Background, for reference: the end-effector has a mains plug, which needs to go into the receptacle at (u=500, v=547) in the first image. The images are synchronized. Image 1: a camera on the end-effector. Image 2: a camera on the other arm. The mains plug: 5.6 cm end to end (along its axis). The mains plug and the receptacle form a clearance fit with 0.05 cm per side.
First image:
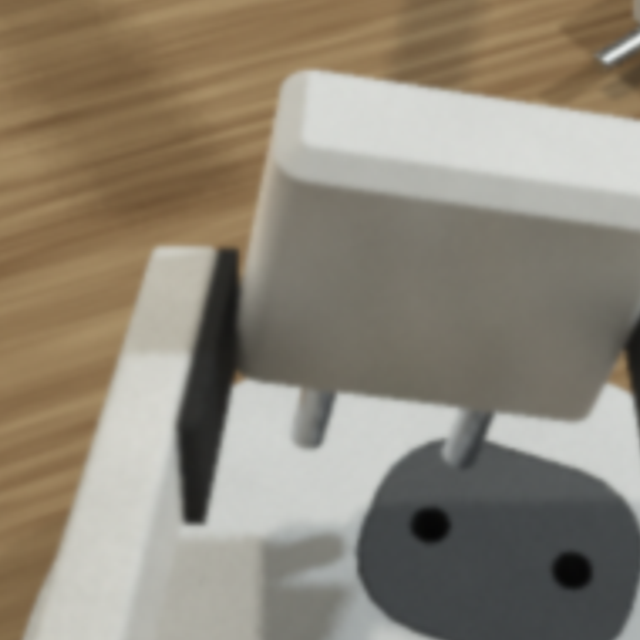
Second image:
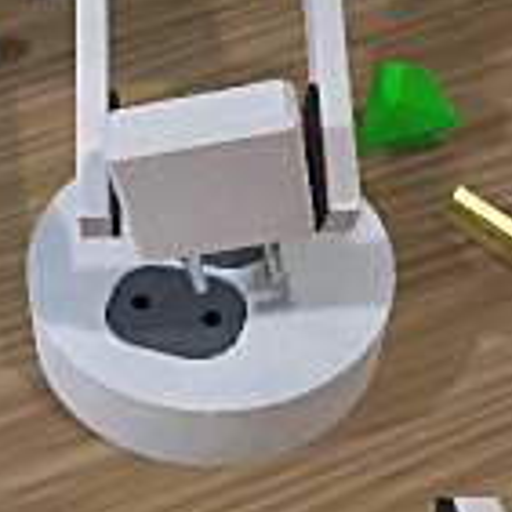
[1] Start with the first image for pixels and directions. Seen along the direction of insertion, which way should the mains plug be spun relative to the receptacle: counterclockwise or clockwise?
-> It should be spun clockwise.

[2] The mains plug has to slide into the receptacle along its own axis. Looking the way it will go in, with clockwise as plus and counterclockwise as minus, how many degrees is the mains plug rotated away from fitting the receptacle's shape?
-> -19°

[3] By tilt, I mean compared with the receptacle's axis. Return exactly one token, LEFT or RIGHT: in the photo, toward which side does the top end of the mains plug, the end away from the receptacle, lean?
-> RIGHT

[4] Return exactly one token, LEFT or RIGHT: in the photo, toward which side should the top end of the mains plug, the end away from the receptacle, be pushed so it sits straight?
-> LEFT

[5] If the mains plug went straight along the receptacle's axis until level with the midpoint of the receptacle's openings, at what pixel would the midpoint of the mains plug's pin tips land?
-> (385, 514)

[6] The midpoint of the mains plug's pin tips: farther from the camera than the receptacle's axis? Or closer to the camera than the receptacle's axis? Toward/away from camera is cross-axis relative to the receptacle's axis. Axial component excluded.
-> Farther

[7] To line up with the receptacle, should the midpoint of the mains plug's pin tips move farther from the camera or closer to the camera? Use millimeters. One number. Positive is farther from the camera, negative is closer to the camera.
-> -4.3

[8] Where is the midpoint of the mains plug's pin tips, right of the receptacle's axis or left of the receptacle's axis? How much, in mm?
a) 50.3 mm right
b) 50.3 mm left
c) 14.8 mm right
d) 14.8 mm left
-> d

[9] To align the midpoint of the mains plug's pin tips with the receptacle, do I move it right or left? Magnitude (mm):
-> Right, 14.8 mm

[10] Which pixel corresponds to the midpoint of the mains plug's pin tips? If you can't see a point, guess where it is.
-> (383, 446)

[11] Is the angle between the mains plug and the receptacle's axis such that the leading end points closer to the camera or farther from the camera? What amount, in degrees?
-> Closer, 1°

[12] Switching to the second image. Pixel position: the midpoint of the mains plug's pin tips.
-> (237, 281)

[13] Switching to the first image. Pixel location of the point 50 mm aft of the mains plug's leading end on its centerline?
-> (475, 176)

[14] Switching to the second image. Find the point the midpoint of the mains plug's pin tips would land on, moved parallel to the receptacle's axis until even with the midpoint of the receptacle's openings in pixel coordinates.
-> (234, 322)

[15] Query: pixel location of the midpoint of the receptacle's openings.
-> (176, 310)

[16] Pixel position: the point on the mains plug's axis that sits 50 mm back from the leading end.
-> (201, 134)

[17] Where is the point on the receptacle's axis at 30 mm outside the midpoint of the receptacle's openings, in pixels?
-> (177, 230)

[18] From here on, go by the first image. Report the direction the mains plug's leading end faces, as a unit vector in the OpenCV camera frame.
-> [-0.21, 0.71, 0.67]
